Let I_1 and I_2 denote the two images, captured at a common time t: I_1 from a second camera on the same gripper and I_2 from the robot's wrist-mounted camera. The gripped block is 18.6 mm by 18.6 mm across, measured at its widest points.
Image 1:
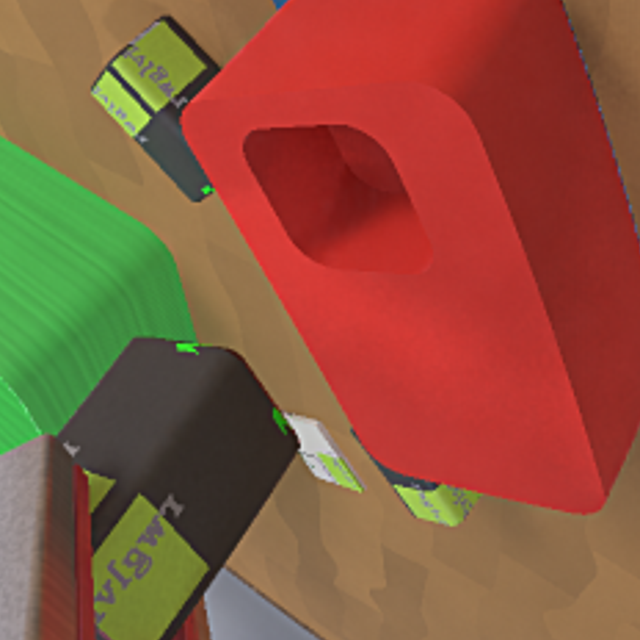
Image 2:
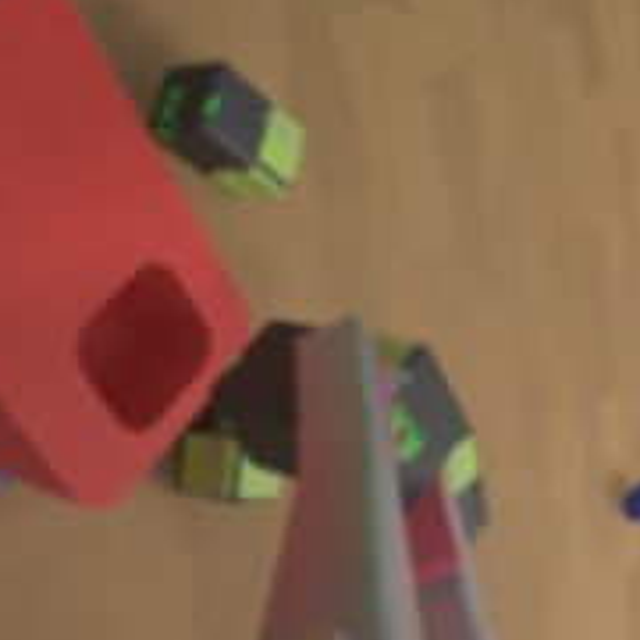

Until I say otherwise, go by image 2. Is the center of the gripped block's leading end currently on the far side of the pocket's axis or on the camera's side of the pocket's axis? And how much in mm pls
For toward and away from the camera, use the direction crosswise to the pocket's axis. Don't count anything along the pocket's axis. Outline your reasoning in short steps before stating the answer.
Image 2: tip at [262, 392], pocket at [147, 347]
Image 1: tip at [219, 387], pocket at [336, 202]
Let g be the gap along the axis, d the offset away from image 2's camera, and s the offset downward in image 2
s ≈ 3.3 mm
In image 2 it looks 19.5 mm out along the axis: 0.64 g + 0.77 d - 0.01 s = 19.5
In image 1 it looks 2.7 mm across the axis (right is positive): -1.0 d + 0.04 s = 2.7
Solving: g = 33.6 mm, d = -2.6 mm
So: Camera's side, 2.6 mm

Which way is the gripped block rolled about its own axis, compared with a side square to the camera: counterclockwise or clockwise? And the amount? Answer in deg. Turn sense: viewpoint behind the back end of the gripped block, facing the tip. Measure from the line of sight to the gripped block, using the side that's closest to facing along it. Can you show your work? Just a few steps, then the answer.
Across its tip, its midline runs from [230, 430] to [293, 356]
Square to the camera, that would run from [250, 443] to [275, 342]
So it's rolled about 35° clockwise
So: Clockwise, 35°
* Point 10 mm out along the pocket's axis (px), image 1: [298, 251]
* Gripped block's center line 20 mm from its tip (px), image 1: [122, 522]
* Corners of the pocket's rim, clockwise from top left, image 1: [228, 130], [374, 121], [445, 277], [304, 266]
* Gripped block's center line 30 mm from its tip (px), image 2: [402, 425]
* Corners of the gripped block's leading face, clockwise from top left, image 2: [271, 320], [315, 392], [254, 465], [205, 393]
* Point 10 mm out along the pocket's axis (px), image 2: [183, 354]
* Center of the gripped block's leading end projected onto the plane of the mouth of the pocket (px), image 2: [132, 362]
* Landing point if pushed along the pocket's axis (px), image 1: [360, 204]

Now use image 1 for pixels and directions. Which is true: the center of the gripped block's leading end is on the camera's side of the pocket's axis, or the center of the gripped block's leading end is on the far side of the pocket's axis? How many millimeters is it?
Camera's side, 3.1 mm

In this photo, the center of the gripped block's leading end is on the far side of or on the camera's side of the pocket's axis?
Camera's side
